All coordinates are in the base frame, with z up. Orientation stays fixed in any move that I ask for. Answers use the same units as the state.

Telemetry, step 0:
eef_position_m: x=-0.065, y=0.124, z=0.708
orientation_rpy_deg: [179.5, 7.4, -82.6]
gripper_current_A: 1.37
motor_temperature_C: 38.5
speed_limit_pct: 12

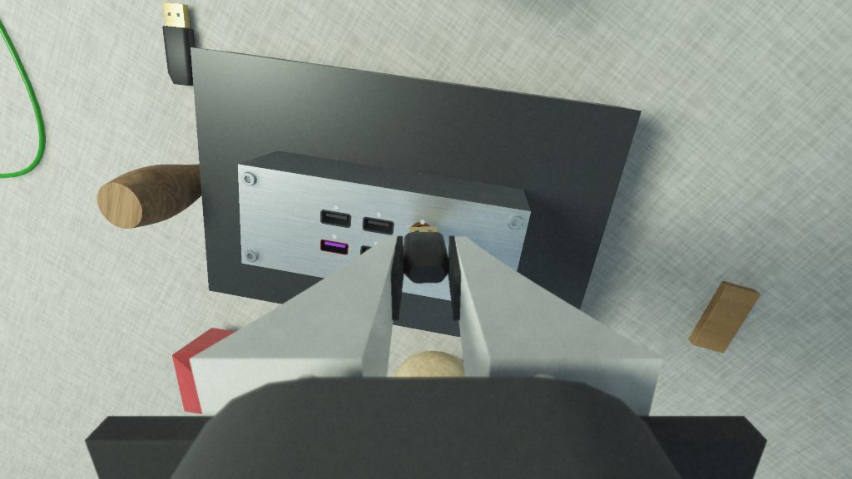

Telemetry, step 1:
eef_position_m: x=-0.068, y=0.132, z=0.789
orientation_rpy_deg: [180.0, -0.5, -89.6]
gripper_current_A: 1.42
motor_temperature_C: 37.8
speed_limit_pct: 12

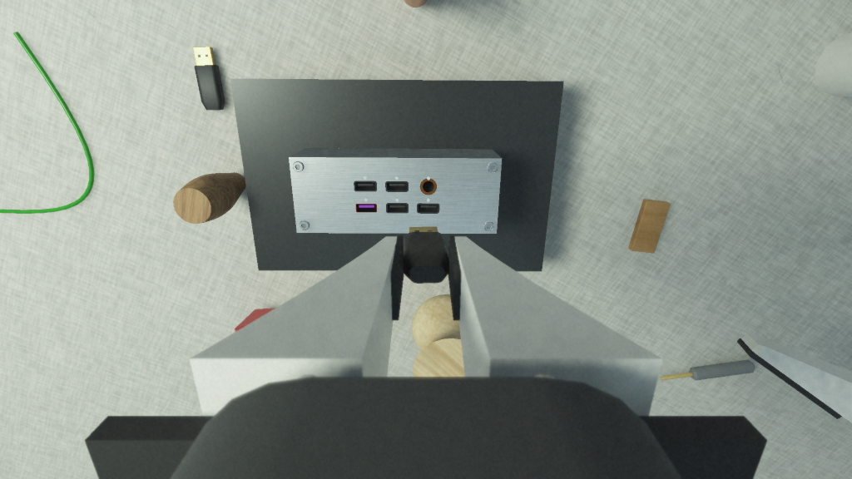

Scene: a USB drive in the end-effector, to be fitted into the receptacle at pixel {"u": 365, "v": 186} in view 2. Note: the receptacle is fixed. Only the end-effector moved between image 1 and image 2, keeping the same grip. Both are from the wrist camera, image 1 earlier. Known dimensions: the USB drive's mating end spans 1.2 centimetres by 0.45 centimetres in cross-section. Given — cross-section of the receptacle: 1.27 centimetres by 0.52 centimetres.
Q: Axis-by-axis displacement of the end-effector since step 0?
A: x=-0.003, y=0.008, z=0.081

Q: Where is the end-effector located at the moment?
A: x=-0.068, y=0.132, z=0.789
